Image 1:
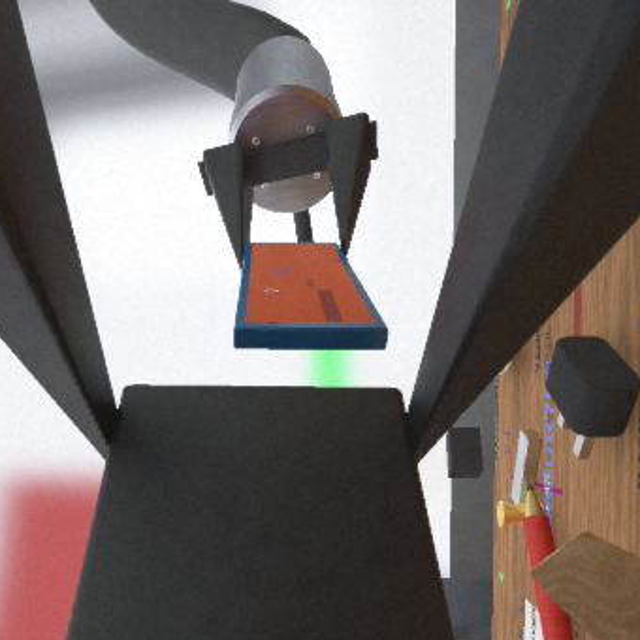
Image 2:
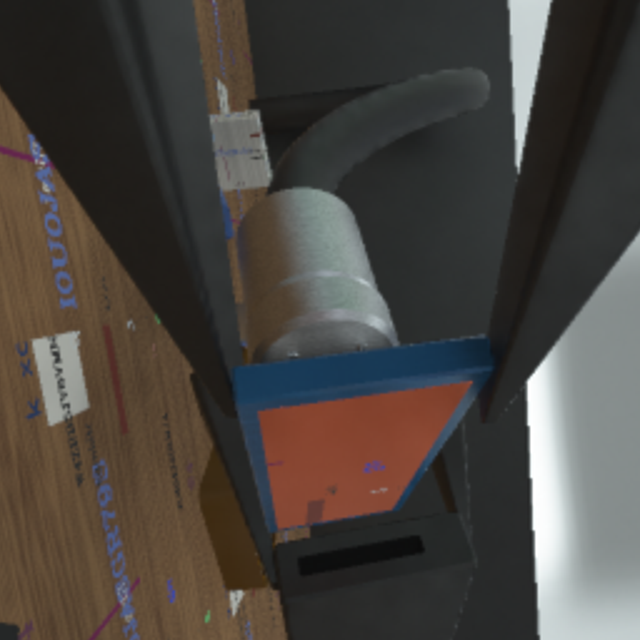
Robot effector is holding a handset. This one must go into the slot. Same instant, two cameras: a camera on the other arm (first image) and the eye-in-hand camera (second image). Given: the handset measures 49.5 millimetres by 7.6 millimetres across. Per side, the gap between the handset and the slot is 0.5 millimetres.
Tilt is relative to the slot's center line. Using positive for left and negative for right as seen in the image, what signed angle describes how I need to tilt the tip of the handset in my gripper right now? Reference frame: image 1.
2°

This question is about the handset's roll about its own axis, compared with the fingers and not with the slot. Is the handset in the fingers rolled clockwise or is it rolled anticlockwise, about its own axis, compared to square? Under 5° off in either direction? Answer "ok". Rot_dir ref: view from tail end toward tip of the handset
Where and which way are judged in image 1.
Anticlockwise

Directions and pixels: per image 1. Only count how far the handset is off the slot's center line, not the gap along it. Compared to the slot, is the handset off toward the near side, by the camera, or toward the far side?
Toward the near side, 5.7 mm.

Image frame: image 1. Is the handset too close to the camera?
Yes.

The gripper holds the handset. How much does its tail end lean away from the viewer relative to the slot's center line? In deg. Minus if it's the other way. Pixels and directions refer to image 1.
20

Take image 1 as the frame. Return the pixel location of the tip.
[310, 339]

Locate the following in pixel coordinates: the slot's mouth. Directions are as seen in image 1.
[280, 412]

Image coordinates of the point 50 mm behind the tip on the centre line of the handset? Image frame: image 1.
[301, 293]

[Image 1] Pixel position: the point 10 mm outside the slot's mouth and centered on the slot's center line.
[280, 387]

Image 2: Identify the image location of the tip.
[333, 512]

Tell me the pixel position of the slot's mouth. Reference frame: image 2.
[361, 555]

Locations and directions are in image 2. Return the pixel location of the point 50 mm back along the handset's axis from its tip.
[341, 478]

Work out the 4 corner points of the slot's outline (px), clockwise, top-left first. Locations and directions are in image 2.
[296, 557], [420, 534], [425, 552], [299, 577]

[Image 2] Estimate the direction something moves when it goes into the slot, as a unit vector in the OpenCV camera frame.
[-0.04, 0.66, 0.75]

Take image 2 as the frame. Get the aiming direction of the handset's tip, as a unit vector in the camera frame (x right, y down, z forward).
[-0.12, 0.36, 0.93]

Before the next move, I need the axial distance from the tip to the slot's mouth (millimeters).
24.7 mm

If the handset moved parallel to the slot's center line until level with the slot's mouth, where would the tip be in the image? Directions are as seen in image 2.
[334, 544]

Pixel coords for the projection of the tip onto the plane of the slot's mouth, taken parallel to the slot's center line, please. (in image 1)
[315, 397]
